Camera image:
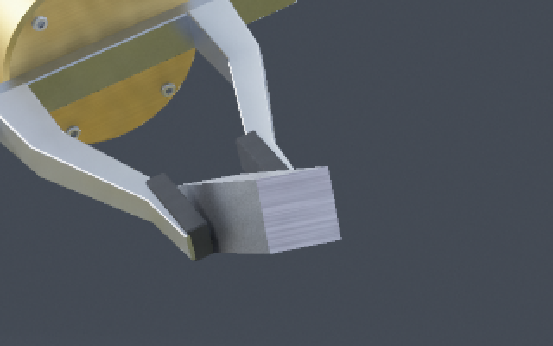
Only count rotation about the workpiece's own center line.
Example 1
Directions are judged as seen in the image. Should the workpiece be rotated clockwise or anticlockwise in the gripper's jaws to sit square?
anticlockwise

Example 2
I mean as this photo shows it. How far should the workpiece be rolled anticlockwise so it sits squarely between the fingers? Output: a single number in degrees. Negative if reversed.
15

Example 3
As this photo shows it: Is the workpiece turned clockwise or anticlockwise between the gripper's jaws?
clockwise
